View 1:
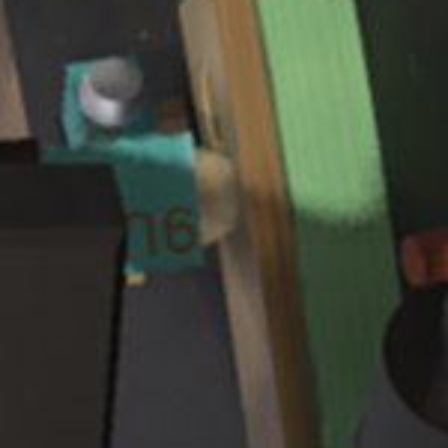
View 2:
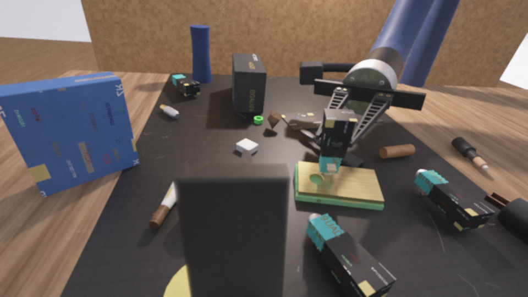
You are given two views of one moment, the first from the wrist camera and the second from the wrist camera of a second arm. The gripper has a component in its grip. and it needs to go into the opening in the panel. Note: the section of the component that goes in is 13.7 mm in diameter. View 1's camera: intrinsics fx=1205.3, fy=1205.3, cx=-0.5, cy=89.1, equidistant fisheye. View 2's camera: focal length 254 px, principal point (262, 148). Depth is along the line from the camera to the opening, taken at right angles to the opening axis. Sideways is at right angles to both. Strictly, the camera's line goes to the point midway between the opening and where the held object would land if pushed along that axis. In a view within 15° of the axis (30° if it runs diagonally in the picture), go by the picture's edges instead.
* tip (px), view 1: (229, 192)
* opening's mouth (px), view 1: (211, 113)
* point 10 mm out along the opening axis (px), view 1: (146, 124)
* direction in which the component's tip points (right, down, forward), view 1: [0.99, -0.10, 0.02]
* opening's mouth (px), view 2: (316, 178)
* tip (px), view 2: (327, 172)
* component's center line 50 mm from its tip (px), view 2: (336, 132)
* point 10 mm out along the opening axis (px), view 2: (318, 171)
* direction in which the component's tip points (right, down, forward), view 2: [-0.01, 0.79, 0.61]
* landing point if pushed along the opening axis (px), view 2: (327, 172)
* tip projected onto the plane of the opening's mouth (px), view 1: (233, 192)
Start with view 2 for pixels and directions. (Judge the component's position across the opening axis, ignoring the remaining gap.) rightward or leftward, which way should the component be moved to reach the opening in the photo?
leftward
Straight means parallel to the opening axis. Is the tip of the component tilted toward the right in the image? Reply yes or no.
yes
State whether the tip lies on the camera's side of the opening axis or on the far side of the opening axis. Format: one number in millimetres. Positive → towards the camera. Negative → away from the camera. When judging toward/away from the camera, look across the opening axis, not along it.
-13
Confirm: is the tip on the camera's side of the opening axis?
no
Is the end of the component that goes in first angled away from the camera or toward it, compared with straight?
toward
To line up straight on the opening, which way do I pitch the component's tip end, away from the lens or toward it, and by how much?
Away from the lens, 3°
